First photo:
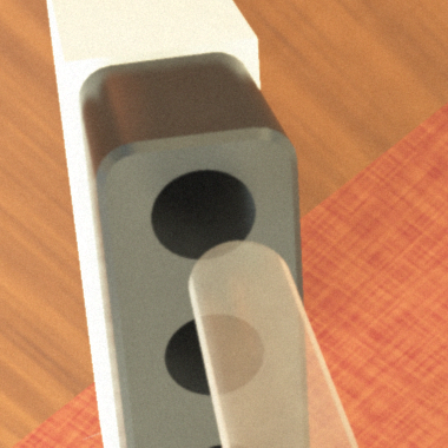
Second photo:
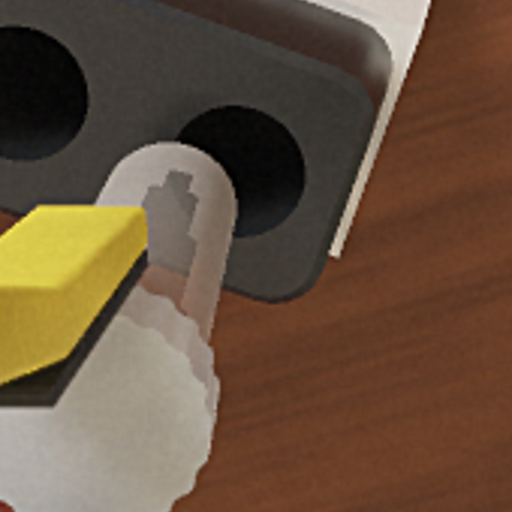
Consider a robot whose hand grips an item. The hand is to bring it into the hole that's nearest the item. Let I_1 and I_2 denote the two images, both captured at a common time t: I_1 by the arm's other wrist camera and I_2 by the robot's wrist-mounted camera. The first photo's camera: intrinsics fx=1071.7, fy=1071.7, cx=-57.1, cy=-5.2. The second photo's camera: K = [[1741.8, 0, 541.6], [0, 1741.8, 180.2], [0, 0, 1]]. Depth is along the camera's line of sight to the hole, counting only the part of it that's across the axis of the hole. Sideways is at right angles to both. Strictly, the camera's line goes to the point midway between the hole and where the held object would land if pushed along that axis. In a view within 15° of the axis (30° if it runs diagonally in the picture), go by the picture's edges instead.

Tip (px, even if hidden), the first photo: [239, 282]
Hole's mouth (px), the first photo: [203, 215]
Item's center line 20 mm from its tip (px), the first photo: [260, 354]
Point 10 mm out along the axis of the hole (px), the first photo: [215, 247]
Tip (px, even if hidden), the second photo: [170, 205]
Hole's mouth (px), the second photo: [236, 172]
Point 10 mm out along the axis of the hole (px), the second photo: [224, 193]
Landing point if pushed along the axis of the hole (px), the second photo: [188, 178]
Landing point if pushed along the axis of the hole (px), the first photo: [222, 241]
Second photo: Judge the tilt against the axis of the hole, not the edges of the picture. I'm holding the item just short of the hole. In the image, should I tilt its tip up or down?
Up
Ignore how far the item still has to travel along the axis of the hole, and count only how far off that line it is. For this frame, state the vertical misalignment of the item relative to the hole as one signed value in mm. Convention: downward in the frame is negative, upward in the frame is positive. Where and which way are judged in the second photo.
-1 mm
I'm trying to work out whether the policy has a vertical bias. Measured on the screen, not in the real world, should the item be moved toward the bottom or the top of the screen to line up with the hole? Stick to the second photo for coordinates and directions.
Top
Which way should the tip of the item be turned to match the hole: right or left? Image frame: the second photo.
Right
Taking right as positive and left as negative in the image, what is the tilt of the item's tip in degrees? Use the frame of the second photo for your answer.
-6°
